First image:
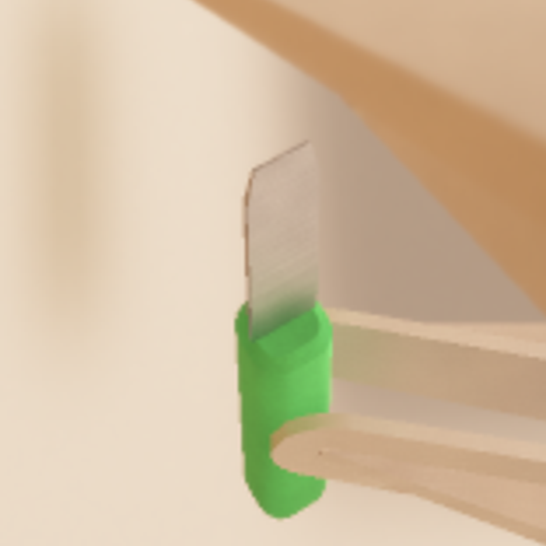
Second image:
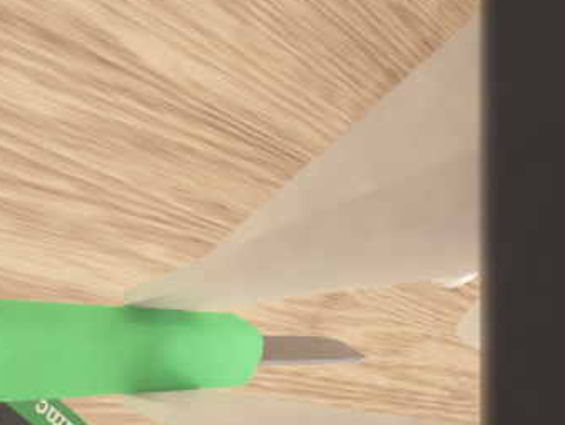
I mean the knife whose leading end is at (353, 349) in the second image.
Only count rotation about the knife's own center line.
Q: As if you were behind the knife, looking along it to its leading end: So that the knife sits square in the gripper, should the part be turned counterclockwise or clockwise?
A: Counterclockwise
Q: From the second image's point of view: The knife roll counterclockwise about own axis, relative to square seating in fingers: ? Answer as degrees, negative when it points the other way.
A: -28
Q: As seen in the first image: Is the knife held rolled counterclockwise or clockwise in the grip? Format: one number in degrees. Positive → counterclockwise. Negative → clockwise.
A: 28
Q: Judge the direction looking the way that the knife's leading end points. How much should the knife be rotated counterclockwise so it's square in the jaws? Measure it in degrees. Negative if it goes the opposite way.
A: 28
